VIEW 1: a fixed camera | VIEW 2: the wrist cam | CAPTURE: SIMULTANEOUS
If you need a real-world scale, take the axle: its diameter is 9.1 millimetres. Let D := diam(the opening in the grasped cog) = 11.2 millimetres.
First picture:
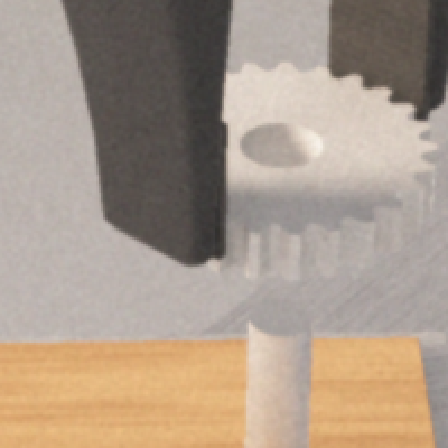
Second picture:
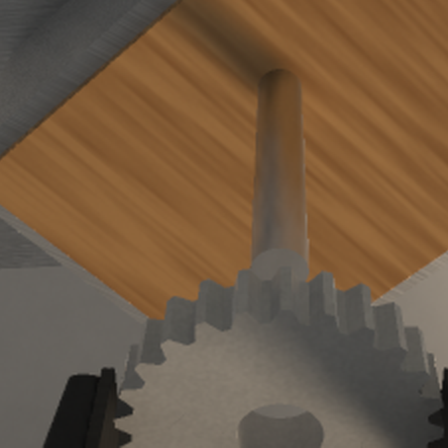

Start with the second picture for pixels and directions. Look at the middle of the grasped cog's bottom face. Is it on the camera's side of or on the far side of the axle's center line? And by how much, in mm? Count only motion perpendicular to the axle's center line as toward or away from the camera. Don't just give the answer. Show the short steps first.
The second picture: leading end at [280, 388], axle at [279, 271]
The first picture: leading end at [279, 189], axle at [281, 317]
Let g be the gap along the axis, d the offset away from the second picture's camera, and s the offset to the right in the second picture
s ≈ 0.1 mm
In the second picture it looks 15.0 mm out along the axis: 0.67 g + 0.74 d = 15.0
In the first picture it looks -0.8 mm across the axis (right is positive): -0.78 d - 0.63 s = -0.8
Solving: g = 21.3 mm, d = 0.9 mm
Answer: Far side, 0.9 mm
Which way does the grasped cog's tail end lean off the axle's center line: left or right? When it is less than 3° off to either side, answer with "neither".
neither
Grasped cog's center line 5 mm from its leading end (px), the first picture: [280, 158]
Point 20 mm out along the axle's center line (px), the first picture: [284, 199]
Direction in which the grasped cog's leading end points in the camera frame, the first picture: [-0.02, 0.84, 0.54]
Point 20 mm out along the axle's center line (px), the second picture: [279, 375]
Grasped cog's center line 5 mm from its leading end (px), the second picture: [280, 420]
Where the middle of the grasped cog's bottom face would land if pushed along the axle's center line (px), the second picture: [280, 275]
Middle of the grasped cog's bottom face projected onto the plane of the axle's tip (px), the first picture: [275, 315]
